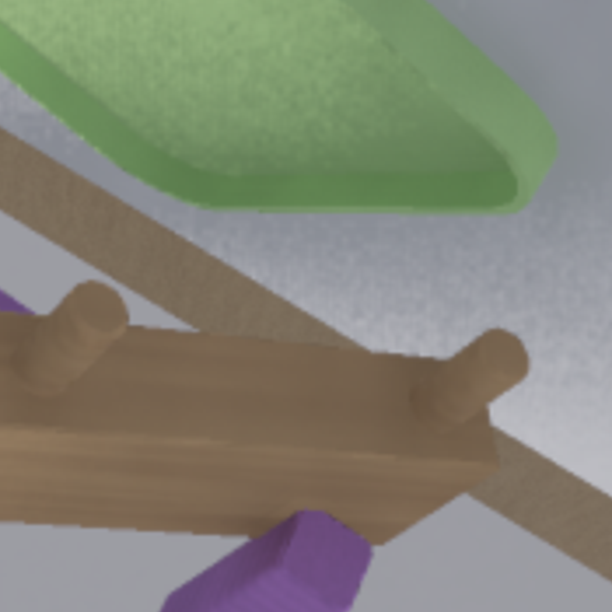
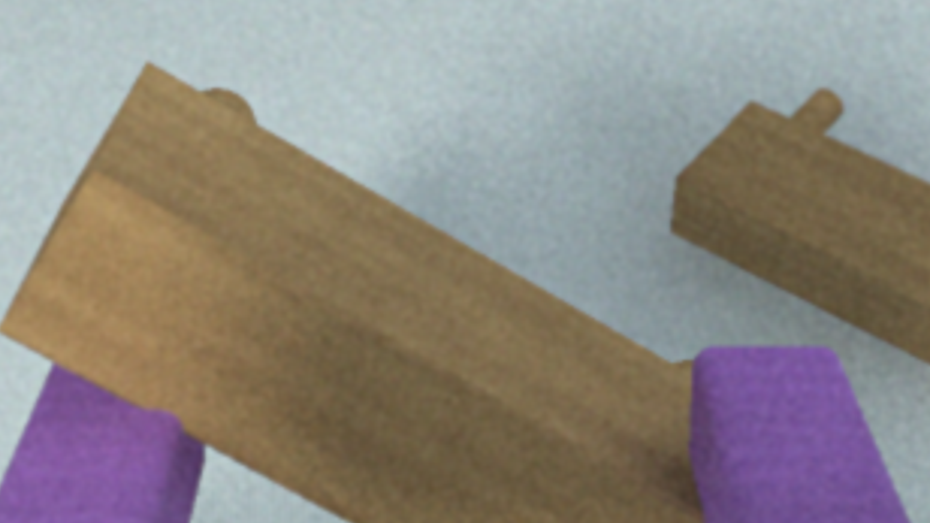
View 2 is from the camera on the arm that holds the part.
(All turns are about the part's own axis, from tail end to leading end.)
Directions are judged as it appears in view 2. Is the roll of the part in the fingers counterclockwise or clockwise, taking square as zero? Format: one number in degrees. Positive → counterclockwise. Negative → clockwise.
-32
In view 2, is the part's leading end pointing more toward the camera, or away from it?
away
